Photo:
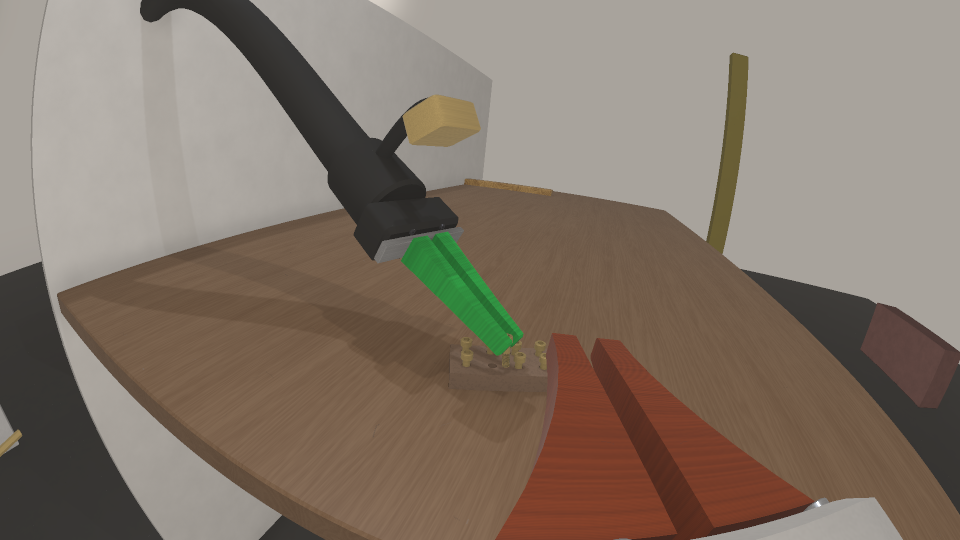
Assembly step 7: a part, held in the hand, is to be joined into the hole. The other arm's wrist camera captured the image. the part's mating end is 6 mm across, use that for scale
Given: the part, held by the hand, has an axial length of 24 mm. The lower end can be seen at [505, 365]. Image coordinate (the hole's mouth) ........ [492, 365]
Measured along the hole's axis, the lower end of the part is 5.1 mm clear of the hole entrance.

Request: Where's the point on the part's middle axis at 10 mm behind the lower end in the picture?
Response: [506, 353]
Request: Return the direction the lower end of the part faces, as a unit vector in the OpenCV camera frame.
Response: [0.01, 0.97, 0.24]
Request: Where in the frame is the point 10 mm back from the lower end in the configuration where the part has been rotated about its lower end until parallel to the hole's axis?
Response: [507, 354]
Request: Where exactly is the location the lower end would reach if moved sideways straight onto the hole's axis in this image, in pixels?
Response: [493, 360]
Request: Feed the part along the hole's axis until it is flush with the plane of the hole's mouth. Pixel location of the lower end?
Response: [505, 371]
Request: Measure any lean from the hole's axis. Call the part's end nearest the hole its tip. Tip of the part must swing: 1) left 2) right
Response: 1
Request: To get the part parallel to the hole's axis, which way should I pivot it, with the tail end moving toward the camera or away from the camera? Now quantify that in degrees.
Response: Unclear from this view: somewhere between 8 degrees toward and 21 degrees away. I'd look again from closer, or from another side.
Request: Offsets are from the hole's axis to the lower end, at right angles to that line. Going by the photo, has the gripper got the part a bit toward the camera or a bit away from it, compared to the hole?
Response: A bit toward the camera, 5.8 mm.
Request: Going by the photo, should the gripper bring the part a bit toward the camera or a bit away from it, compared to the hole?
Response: A bit away from the camera, 5.8 mm.
